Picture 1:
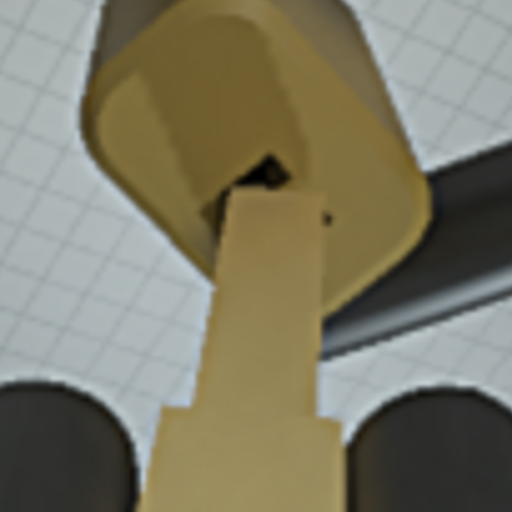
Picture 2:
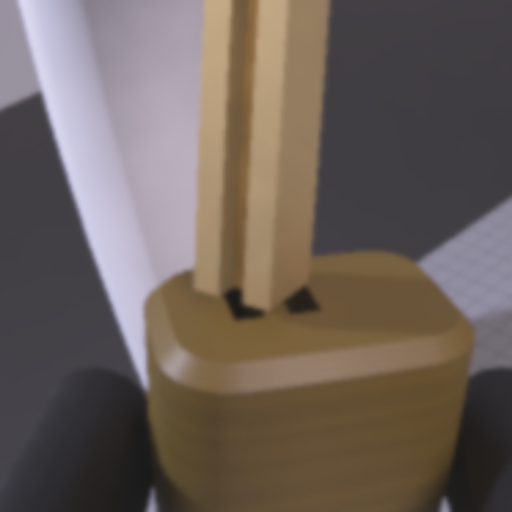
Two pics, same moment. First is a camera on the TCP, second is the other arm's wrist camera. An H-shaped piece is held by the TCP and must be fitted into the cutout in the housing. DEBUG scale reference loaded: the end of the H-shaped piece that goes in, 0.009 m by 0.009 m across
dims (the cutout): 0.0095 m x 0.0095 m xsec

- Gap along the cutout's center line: 1.1 mm
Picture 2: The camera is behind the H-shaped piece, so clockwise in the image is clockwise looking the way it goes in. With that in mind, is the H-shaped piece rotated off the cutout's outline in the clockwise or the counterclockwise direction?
It's rotated off in the clockwise direction.
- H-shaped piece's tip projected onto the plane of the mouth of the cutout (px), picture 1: (274, 228)
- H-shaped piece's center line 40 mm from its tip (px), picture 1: (251, 455)
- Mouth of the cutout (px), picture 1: (265, 216)
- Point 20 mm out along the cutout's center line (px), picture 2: (273, 117)
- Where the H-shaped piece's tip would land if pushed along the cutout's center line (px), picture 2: (252, 294)
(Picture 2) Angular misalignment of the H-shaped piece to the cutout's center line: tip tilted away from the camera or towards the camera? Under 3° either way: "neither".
Towards
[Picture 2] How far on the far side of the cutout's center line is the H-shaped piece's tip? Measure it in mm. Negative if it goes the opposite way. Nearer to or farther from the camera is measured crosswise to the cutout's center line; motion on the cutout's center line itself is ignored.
-0.3
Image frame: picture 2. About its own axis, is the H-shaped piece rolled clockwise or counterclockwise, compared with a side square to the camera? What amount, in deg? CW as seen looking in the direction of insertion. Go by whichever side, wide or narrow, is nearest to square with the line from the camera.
Clockwise, 29°
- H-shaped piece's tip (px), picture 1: (275, 233)
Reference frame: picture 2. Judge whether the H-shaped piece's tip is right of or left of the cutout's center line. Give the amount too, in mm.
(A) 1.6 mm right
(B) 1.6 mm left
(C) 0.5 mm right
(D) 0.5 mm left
B
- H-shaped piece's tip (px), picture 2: (252, 285)
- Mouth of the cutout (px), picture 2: (267, 293)
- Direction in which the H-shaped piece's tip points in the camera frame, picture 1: [0.06, -0.27, 0.96]
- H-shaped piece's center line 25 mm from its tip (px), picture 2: (265, 53)
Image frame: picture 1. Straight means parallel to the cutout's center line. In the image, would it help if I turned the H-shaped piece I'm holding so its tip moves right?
No
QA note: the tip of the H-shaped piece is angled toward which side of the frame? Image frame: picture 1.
Right
